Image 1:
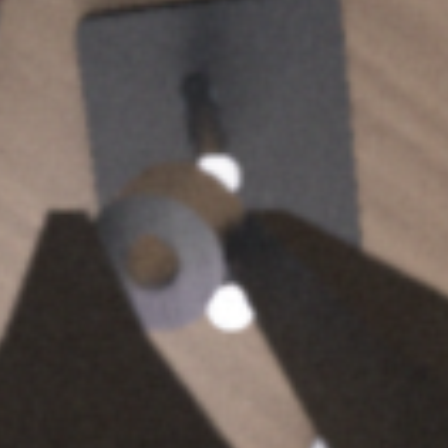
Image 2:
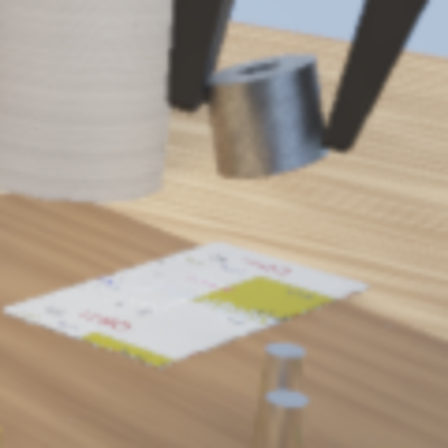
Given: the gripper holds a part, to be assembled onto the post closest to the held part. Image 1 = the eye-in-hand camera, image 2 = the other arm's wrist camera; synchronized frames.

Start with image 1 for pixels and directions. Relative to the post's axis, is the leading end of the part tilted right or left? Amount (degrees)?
Right, 16 degrees
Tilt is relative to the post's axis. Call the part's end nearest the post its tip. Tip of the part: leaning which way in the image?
Right
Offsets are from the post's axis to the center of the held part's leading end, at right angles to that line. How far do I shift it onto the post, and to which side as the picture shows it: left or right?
6.1 mm to the right
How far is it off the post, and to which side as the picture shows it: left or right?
6.1 mm to the left
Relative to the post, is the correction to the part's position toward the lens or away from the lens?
Away from the lens
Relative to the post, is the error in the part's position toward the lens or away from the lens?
Toward the lens
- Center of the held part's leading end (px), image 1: [181, 224]
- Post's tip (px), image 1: [216, 177]
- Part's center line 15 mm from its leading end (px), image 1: [151, 262]
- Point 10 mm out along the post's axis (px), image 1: [220, 195]
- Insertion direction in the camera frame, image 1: [0.15, -0.26, 0.95]
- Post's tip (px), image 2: [285, 350]
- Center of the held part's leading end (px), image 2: [272, 163]
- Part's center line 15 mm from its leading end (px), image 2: [259, 71]
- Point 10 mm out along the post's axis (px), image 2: [293, 293]
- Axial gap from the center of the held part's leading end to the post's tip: 30.6 mm
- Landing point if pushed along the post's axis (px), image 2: [248, 340]
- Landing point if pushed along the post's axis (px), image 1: [174, 163]
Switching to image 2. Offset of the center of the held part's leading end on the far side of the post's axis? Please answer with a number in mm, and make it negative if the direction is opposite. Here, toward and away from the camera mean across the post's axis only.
+2.7
